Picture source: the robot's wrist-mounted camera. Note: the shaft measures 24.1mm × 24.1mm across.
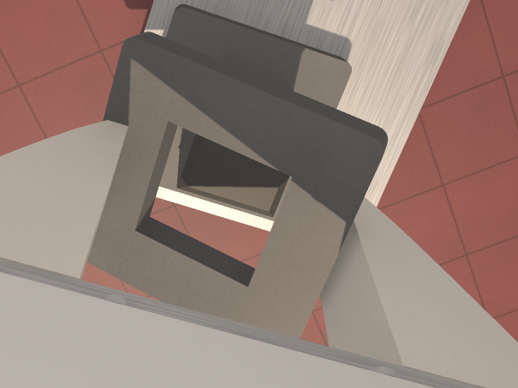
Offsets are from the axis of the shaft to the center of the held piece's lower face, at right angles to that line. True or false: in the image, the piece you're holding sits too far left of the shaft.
True
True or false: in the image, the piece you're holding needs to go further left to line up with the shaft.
False
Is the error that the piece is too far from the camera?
No
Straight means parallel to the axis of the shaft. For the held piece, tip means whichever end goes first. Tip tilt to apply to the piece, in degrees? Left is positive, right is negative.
+21.6°
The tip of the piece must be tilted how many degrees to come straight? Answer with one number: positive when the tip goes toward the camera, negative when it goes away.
+3.2°
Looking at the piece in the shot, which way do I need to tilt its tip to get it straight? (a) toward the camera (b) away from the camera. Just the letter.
a
